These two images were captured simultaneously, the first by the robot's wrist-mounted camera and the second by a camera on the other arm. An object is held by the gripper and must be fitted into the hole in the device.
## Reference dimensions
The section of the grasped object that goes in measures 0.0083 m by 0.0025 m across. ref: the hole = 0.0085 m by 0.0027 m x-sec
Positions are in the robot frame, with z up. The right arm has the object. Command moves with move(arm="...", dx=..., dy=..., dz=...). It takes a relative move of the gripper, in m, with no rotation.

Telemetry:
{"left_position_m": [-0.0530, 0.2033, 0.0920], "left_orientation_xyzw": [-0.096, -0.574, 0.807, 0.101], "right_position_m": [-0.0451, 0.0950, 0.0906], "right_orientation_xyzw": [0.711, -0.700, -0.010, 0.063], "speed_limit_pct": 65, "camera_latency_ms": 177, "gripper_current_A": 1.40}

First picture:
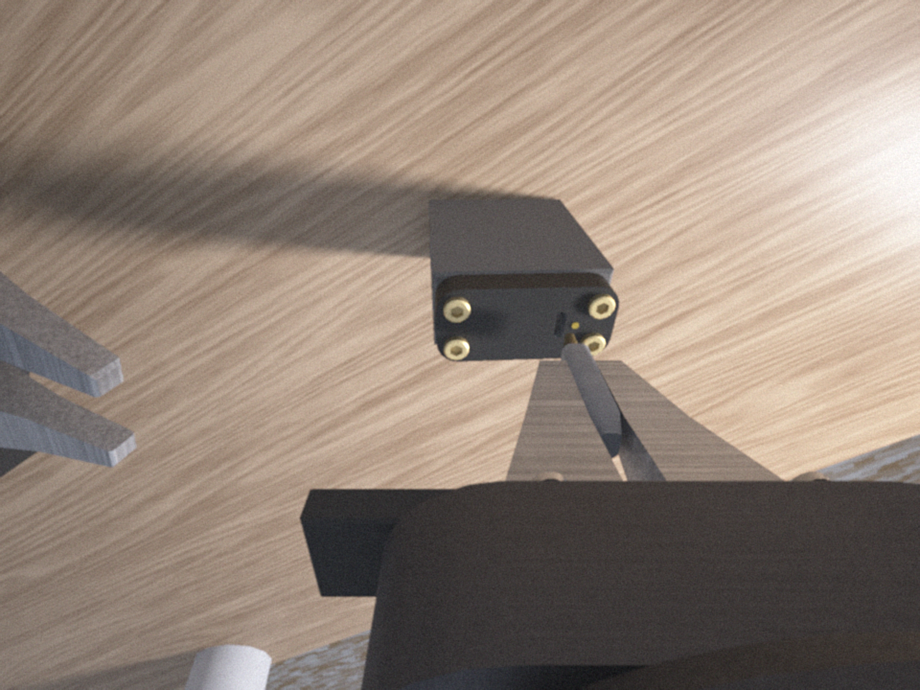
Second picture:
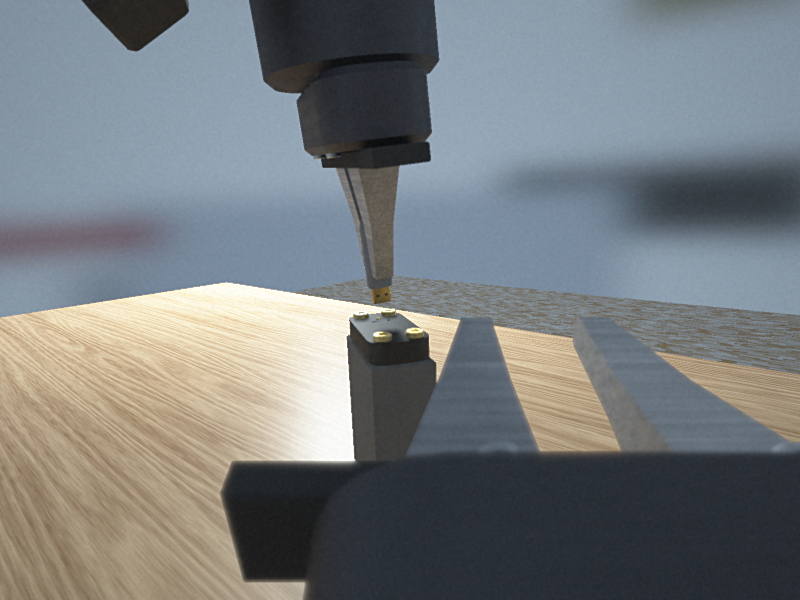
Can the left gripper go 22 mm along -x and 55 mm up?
move(arm="left", dx=-0.0220, dy=0.0000, dz=0.0550)
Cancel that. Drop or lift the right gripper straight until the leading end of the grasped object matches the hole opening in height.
move(arm="right", dx=0.0000, dy=0.0000, dz=-0.0081)
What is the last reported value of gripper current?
1.40 A
